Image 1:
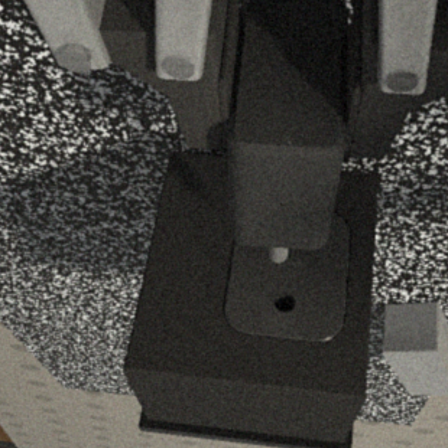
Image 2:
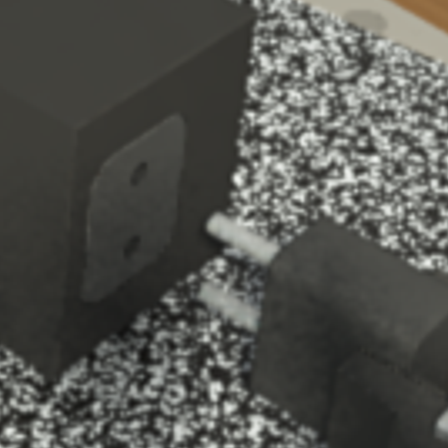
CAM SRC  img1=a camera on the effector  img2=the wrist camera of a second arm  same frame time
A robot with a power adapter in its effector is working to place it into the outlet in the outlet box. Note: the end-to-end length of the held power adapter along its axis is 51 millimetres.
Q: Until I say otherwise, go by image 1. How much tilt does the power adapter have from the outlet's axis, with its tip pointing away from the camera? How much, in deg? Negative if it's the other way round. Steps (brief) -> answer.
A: Tip at (280, 220)
50 mm back along its center line: (291, 67)
If it were straight, that would be at (290, 72)
The difference has a component of 5.8 px farther from the camera
At about 4.43 px/mm, that's 5.8 / 4.43 = 1.3 mm
Its rear end leans asin(1.3 / 50) = 1° that way, so its tip points closer to the camera
Final answer: -1
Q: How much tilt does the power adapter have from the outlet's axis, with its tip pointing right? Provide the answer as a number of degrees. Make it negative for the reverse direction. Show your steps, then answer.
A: Tip at (280, 220)
50 mm back along its center line: (291, 67)
If it were straight, that would be at (290, 72)
The difference has a component of 0.6 px right
At about 5.78 px/mm, that's 0.6 / 5.78 = 0.1 mm
Its rear end leans asin(0.1 / 50) = 0° that way
Final answer: 0
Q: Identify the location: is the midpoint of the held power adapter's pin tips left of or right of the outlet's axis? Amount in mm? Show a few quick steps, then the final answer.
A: Tip at (280, 220), outlet at (289, 269)
Gap along the axis ≈ 16.4 mm
Pushed straight in, it lands at (278, 253)
Its miss has a component of 12.3 px left
Scale that way ≈ 3.9 px/mm
Offset = 12.3 / 3.9 = 3.2 mm
Final answer: 3.2 mm left
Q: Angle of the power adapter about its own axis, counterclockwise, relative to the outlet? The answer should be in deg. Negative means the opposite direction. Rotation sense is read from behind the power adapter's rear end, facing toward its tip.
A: 3
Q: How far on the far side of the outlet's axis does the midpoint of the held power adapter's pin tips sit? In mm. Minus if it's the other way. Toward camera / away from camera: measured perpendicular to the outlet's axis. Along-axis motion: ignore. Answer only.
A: 4.3
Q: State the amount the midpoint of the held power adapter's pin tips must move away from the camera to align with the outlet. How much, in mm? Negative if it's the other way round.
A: -4.3
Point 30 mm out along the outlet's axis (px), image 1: (295, 207)
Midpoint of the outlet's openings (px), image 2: (135, 210)
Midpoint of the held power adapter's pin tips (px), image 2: (208, 256)
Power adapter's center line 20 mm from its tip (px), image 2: (289, 305)
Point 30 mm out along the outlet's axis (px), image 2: (256, 279)
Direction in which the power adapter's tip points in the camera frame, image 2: [-0.77, -0.44, 0.46]
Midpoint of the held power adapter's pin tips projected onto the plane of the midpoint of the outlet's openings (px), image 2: (143, 219)
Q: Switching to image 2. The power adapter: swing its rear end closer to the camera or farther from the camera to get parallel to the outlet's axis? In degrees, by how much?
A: 1° closer
